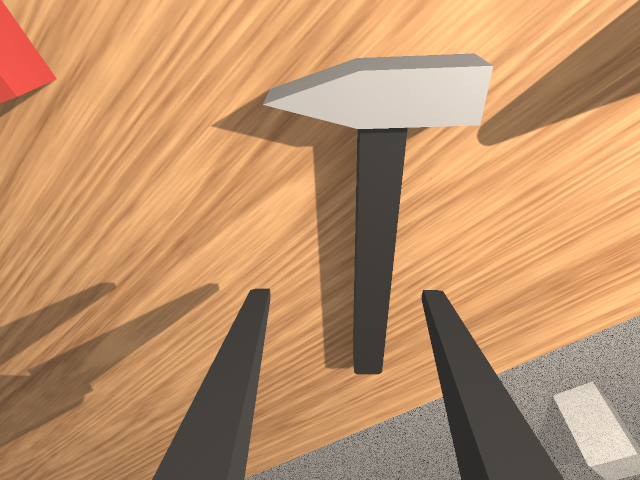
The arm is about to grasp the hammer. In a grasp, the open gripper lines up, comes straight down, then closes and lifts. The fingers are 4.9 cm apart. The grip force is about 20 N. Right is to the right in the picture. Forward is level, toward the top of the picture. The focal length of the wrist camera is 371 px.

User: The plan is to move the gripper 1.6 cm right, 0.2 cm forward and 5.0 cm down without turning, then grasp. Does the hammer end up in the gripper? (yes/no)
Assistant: no
